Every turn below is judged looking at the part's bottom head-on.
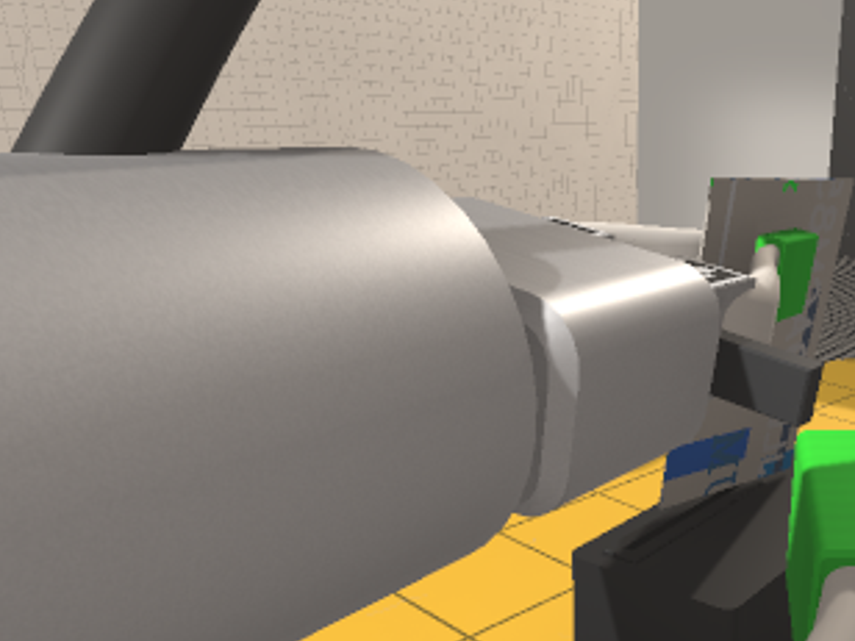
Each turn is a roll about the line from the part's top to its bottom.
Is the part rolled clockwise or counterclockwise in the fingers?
Counterclockwise
